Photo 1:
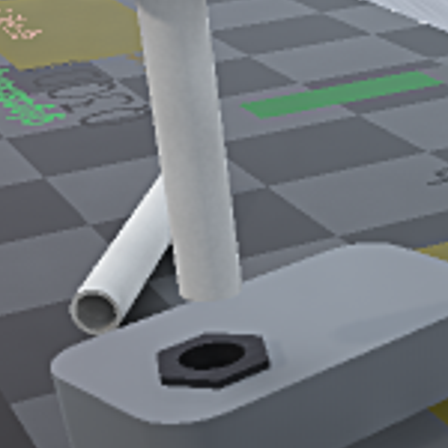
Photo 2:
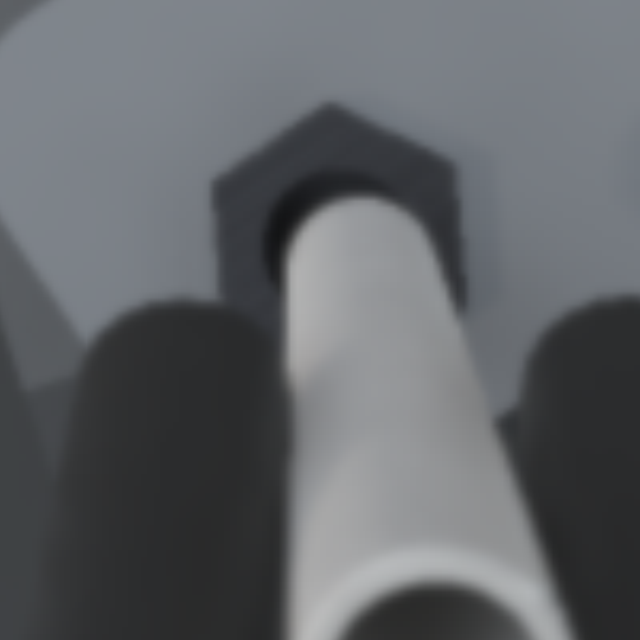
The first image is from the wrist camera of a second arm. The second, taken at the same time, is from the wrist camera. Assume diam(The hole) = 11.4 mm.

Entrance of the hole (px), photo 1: [212, 355]
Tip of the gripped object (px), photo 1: [211, 290]
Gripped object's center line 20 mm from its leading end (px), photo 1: [194, 171]
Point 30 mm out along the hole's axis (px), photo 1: [179, 183]
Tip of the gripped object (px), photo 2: [361, 272]
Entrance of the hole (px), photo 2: [338, 246]
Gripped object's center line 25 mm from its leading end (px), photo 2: [374, 345]
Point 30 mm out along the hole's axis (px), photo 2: [327, 326]
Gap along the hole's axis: 12 mm
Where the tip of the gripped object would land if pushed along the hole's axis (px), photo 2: [364, 244]
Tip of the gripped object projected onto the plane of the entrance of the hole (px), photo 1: [223, 354]

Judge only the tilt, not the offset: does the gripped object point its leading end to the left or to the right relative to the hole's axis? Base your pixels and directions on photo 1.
Left

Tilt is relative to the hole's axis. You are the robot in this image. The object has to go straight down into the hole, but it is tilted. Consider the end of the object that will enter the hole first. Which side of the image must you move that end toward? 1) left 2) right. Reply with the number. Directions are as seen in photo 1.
2

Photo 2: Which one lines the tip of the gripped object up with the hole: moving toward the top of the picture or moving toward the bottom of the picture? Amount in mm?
0 mm
